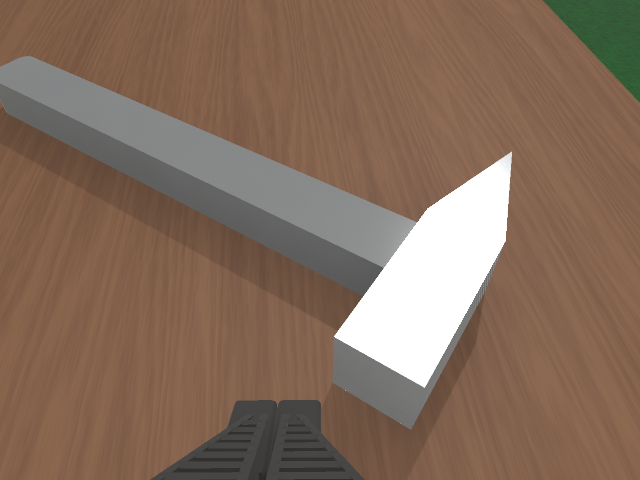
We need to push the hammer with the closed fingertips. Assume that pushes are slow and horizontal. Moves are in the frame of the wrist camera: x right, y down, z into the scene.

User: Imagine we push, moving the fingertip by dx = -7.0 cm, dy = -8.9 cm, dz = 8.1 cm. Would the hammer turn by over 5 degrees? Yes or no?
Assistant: Yes

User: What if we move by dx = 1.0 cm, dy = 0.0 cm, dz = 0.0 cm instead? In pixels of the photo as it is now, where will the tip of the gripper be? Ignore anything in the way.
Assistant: [320, 415]

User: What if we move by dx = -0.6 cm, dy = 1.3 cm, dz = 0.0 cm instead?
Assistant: [251, 474]
